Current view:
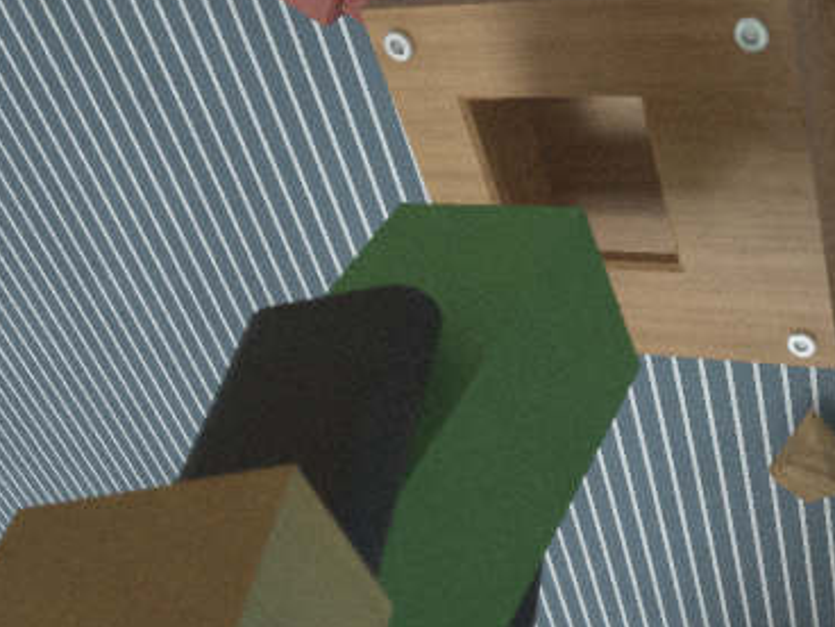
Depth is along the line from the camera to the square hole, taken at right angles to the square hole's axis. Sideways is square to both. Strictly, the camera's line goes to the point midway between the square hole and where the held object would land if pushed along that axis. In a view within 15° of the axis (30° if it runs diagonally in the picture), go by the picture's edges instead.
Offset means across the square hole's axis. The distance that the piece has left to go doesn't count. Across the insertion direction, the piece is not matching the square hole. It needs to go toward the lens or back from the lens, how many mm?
Back from the lens, 3.2 mm.
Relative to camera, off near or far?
Near
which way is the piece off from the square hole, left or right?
right
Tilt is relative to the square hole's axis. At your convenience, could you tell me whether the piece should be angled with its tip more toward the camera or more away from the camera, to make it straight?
Away
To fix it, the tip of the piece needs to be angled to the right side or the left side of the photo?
It needs to be angled to the right side.
